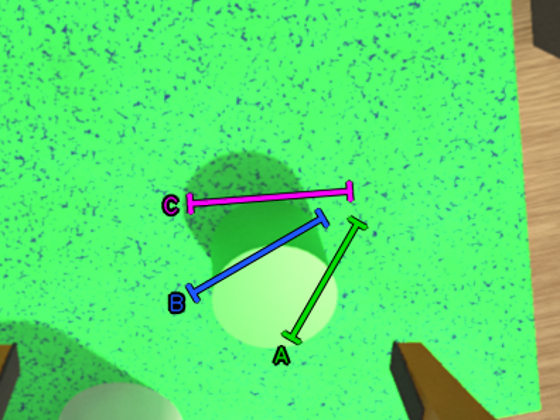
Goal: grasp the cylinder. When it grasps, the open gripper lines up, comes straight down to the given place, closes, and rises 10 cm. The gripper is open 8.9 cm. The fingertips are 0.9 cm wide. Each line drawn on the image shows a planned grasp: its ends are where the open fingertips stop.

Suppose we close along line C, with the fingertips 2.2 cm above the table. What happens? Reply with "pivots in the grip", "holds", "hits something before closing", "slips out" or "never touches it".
never touches it
